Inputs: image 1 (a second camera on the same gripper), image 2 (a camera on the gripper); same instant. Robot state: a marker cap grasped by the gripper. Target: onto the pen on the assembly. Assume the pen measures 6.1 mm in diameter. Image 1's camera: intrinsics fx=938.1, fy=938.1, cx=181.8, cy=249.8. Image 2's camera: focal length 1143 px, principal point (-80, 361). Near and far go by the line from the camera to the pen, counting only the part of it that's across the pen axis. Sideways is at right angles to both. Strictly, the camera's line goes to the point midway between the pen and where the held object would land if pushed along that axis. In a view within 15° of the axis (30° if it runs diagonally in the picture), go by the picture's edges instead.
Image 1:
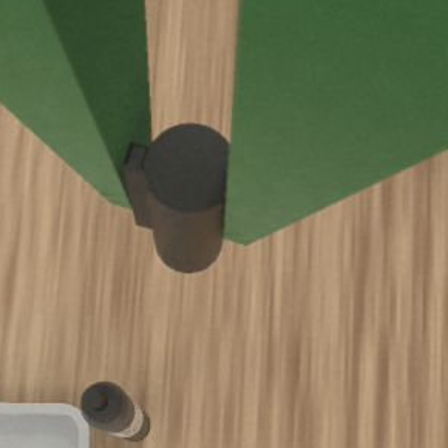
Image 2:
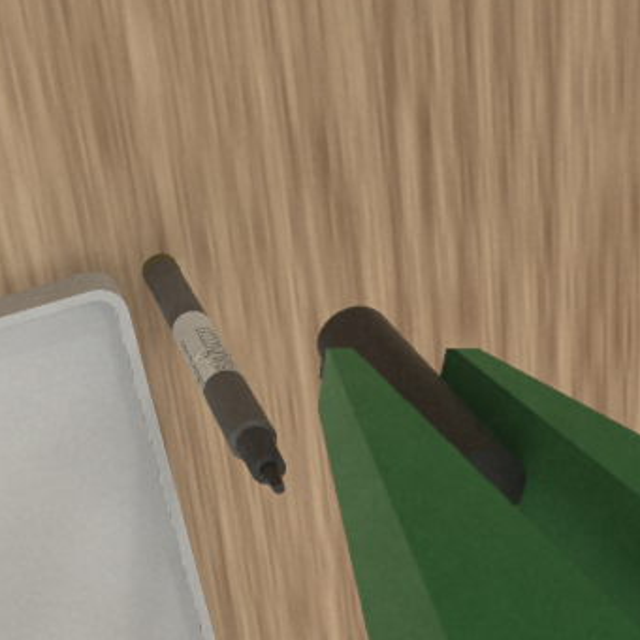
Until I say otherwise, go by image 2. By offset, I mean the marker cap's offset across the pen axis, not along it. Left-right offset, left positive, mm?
-20.9 mm
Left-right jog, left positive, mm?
20.9 mm
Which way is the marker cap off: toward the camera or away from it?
Toward the camera, 18.0 mm.
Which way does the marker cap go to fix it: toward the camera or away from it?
Away from the camera, 18.0 mm.
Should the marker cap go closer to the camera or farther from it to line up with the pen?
Farther
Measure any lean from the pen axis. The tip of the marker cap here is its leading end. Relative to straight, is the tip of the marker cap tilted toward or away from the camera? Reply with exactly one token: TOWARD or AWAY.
TOWARD
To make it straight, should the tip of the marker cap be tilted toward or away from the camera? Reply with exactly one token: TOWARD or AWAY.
AWAY
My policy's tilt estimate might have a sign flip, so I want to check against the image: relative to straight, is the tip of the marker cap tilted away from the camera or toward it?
The tip is tilted toward the camera.
